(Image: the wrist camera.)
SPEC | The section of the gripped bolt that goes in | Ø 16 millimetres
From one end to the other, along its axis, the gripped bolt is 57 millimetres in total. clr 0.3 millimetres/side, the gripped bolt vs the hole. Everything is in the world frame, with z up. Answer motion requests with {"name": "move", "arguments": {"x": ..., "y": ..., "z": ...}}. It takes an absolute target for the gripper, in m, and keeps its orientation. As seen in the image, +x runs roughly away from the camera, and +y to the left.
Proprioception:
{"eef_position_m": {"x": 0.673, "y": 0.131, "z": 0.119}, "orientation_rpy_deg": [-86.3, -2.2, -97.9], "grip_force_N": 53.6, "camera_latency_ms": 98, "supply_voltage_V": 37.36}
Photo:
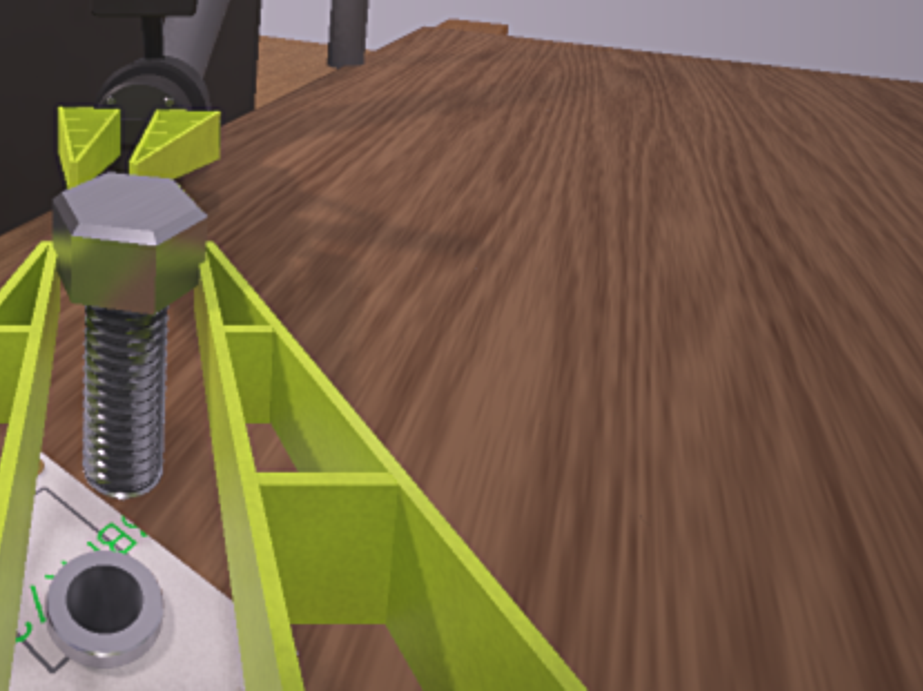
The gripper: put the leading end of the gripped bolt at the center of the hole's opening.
{"name": "move", "arguments": {"x": 0.680, "y": 0.133, "z": 0.084}}
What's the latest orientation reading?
[-86.3, -2.2, -97.9]
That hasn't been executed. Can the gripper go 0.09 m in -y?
{"name": "move", "arguments": {"x": 0.673, "y": 0.041, "z": 0.119}}
